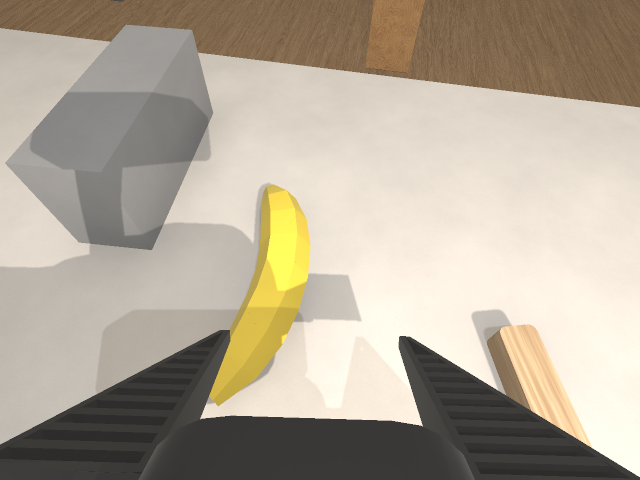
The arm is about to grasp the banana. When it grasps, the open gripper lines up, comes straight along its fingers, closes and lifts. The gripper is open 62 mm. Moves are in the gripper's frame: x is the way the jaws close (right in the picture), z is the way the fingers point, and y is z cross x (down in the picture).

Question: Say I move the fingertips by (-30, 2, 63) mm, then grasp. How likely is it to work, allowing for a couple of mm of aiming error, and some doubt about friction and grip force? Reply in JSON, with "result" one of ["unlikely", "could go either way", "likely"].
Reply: {"result": "could go either way"}

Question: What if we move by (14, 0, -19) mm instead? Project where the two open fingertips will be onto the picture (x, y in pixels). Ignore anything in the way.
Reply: (258, 367) and (453, 373)

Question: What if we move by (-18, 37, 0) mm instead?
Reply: (187, 418) and (345, 423)
